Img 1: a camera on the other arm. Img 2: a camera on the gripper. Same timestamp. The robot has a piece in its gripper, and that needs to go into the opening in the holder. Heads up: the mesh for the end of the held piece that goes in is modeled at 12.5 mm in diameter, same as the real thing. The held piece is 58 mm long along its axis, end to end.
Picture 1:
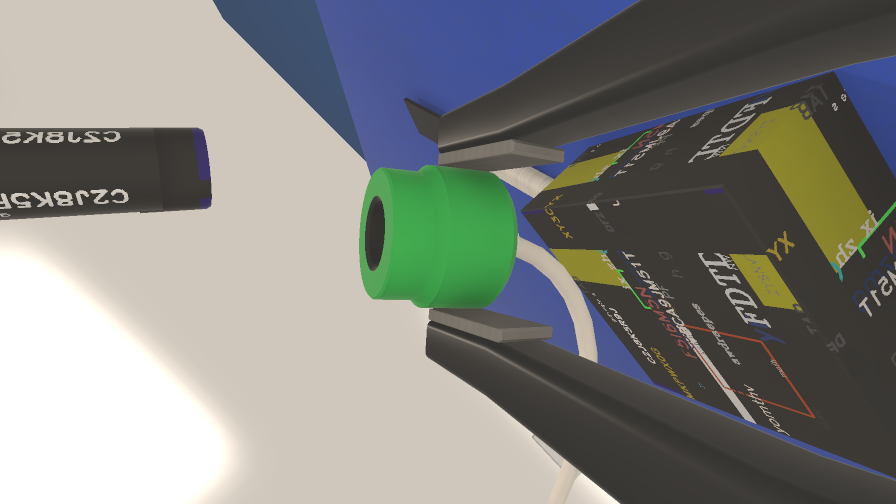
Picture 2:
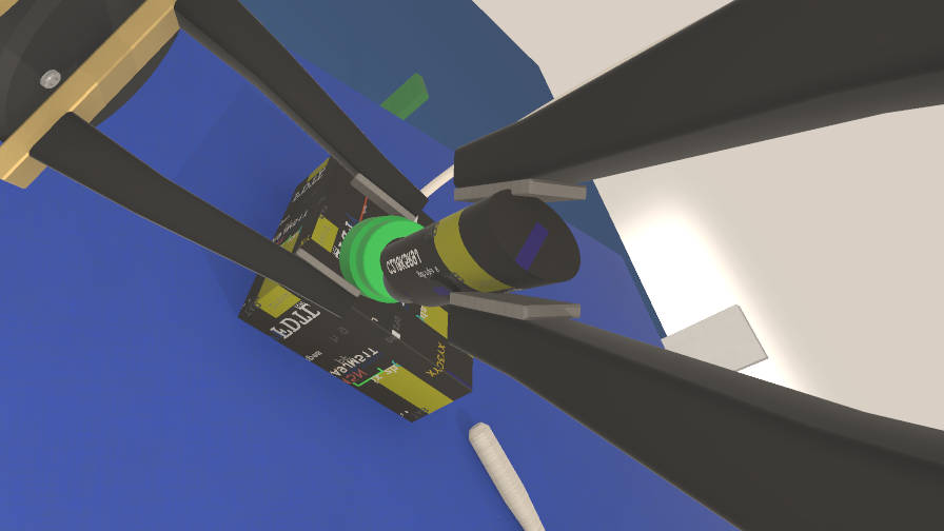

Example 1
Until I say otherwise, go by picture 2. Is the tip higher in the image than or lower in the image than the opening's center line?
Lower
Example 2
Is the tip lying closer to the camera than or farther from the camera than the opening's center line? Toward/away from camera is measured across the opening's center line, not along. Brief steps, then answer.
Picture 2: tip at [406, 278], opening at [403, 260]
Picture 1: tip at [206, 168], opening at [374, 233]
Let g be the gap along the axis, d the offset away from picture 2's camera, and s the offset downward in picture 2
s ≈ 4.7 mm
In picture 2 it looks 1.3 mm out along the axis: 0.35 g + 0.94 d - 0.04 s = 1.3
In picture 1 it looks 26.5 mm out along the axis: 0.97 g + 0.23 d + 0.12 s = 26.5
Solving: g = 28.9 mm, d = -9.2 mm
Answer: Closer
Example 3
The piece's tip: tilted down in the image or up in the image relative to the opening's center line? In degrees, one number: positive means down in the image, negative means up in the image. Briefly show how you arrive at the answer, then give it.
Tip at [406, 278]
50 mm back along its center line: [510, 244]
If it were straight, that would be at [511, 299]
The difference has a component of 54.3 px up in the image
At about 5.92 px/mm, that's 54.3 / 5.92 = 9.2 mm
Its tail end leans asin(9.2 / 50) = 11° that way, so its tip points down in the image
Answer: 11
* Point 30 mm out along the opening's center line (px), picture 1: [197, 222]
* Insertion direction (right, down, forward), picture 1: [0.92, 0.05, 0.39]
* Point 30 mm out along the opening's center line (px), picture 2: [444, 265]
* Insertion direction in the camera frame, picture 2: [-0.46, -0.05, 0.89]
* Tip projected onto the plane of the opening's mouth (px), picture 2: [371, 271]
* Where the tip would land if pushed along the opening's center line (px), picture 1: [385, 186]
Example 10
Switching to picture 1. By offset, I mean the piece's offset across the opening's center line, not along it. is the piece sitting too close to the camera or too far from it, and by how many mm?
too close to the camera, 5.6 mm
